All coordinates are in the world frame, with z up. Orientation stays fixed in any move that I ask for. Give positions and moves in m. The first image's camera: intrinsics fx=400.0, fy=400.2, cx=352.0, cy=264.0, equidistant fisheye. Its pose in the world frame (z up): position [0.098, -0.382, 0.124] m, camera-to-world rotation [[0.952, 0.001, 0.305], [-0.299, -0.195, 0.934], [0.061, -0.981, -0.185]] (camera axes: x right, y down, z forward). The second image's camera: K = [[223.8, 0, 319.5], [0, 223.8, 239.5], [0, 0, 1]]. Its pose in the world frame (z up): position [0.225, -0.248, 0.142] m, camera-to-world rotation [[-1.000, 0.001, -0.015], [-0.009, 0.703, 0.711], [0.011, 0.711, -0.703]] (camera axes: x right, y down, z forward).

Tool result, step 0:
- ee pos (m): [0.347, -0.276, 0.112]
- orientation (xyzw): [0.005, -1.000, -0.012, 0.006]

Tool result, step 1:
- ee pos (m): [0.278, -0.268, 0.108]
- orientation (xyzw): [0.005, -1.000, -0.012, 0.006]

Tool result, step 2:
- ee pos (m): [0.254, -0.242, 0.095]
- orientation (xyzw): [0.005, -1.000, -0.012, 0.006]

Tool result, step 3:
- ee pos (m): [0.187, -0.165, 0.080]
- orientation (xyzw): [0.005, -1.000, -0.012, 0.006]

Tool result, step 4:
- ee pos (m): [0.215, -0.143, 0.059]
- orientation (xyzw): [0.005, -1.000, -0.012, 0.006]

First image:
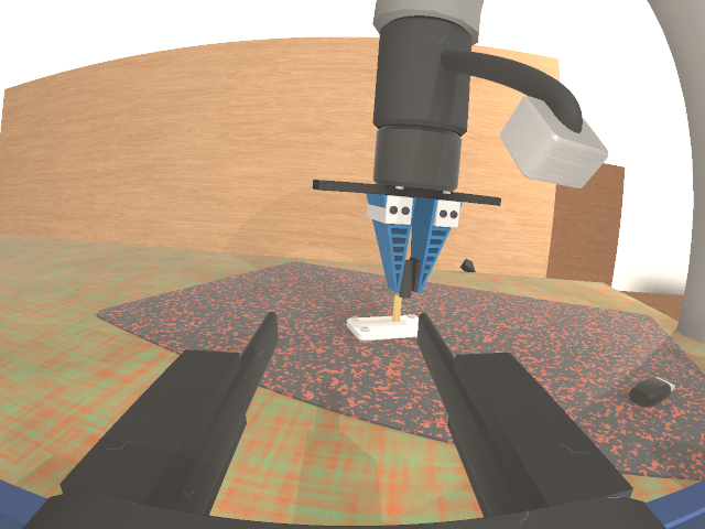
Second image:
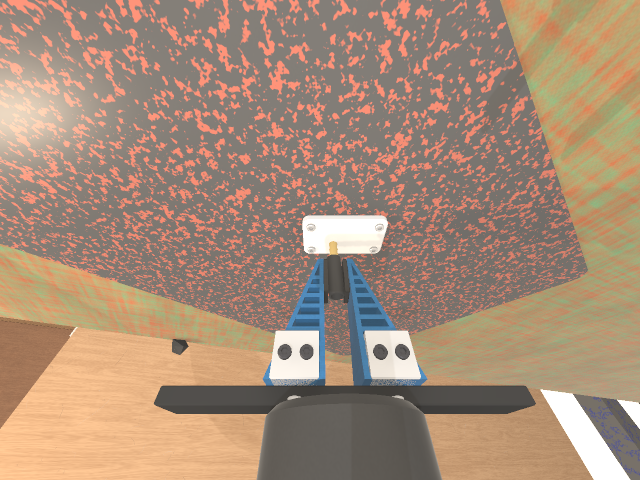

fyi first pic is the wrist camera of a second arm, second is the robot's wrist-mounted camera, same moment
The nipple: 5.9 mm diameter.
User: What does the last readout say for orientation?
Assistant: [0.005, -1.000, -0.012, 0.006]
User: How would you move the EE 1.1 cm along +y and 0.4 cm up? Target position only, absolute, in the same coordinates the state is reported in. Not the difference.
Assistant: [0.215, -0.132, 0.063]
